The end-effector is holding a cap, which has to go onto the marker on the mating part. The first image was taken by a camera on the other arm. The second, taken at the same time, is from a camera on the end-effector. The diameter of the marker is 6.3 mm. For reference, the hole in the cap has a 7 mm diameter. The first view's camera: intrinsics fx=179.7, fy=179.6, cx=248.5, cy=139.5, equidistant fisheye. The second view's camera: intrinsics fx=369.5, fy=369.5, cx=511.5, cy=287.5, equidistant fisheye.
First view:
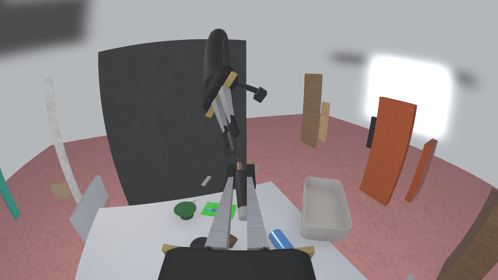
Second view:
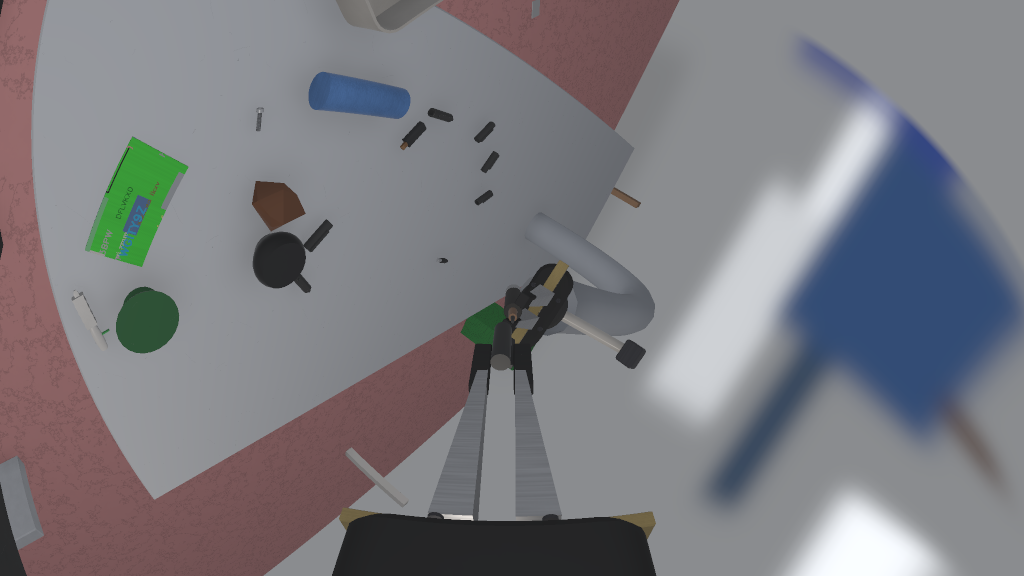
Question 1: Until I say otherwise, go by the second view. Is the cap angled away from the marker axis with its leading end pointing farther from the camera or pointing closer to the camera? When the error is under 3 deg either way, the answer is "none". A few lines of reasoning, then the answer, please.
If it were straight, the cap would be seen about 20° from end-on
It's seen about 30° from end-on
Its back end leans 30 - 20 = 10° farther from the camera, so its leading end points closer to the camera
Final answer: Closer
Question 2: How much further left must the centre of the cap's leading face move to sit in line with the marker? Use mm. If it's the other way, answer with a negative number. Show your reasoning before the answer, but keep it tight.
Leading end at [503, 329], marker at [512, 322]
Gap along the axis ≈ 15.3 mm
Pushed straight on, it lands at [504, 321]
Its miss has a component of 8.6 px left
Scale that way ≈ 1.52 px/mm
Offset = 8.6 / 1.52 = 5.7 mm
Final answer: -5.7
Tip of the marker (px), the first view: [238, 157]
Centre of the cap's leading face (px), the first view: [235, 152]
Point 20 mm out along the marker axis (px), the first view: [237, 146]
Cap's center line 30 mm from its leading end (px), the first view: [231, 136]
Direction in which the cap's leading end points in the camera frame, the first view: [0.26, 0.69, -0.67]
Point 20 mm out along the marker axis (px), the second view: [512, 332]
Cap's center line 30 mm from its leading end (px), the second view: [500, 356]
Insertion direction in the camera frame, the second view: [0.01, -0.24, 0.97]
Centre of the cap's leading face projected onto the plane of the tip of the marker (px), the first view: [236, 160]
